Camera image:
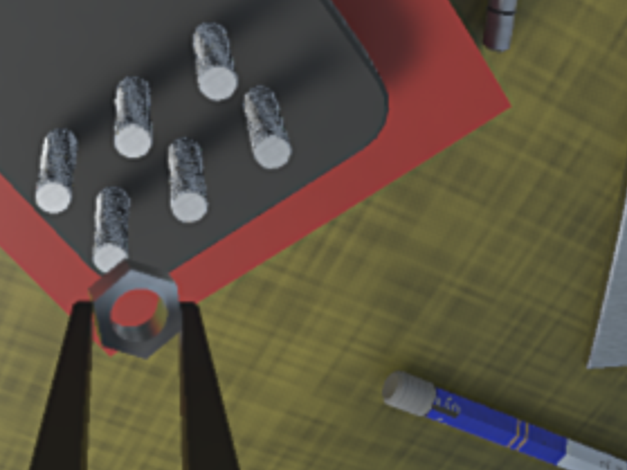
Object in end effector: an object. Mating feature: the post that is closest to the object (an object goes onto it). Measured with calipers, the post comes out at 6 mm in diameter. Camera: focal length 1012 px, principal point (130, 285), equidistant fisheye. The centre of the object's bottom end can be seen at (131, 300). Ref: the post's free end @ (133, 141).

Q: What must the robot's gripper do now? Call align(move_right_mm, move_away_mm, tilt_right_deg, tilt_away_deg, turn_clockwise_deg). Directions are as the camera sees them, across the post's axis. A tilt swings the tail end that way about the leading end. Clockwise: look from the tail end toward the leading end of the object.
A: align(-0.1, 1.1, -10, 16, 0)

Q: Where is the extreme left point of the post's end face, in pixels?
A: (114, 141)

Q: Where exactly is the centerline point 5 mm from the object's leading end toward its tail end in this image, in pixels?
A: (138, 315)

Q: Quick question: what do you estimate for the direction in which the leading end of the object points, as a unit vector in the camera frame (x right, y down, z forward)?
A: [-0.17, -0.31, 0.93]

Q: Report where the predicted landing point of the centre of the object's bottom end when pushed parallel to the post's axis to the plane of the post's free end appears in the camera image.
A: (133, 135)
